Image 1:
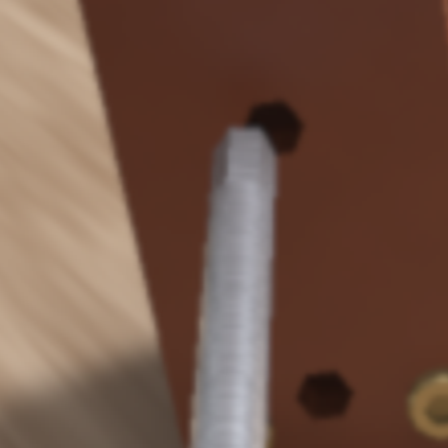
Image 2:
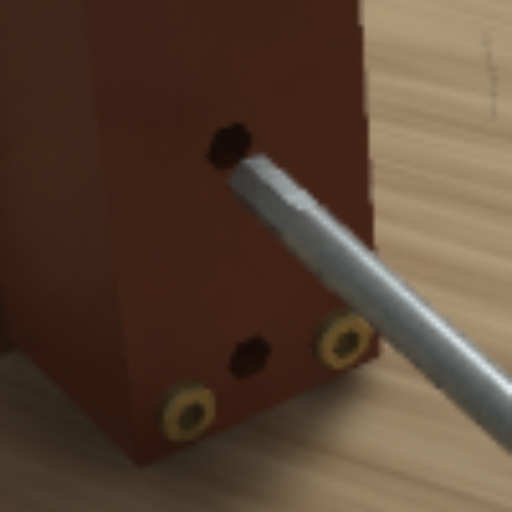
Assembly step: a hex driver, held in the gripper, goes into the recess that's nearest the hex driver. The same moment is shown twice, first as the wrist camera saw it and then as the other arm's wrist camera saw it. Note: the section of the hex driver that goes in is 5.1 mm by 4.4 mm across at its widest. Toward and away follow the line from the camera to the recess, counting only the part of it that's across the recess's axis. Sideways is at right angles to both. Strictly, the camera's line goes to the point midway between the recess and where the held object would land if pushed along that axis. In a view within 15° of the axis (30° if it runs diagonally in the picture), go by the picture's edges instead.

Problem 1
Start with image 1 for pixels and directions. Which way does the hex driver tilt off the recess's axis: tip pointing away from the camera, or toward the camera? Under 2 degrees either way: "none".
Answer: toward
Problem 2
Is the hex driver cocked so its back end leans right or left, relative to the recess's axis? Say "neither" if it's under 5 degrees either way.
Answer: neither
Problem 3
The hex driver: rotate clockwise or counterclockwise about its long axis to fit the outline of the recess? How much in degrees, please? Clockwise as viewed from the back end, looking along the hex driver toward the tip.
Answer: counterclockwise, 14 degrees
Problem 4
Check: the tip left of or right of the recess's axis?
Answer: left
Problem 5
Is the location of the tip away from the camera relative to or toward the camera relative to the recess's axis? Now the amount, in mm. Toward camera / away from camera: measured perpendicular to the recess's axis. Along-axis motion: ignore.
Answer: 0 mm
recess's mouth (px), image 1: (273,129)
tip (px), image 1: (244,152)
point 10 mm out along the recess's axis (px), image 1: (269,175)
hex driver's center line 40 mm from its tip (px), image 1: (229,414)
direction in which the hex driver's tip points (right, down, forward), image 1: [-0.03, -0.61, 0.79]
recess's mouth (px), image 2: (229,147)
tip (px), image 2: (247,176)
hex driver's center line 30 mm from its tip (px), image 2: (432,344)
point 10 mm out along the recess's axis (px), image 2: (286,192)
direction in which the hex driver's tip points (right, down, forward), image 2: [-0.57, -0.52, 0.64]
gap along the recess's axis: 7 mm
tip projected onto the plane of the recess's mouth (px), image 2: (211,146)
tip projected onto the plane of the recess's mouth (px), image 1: (247,122)
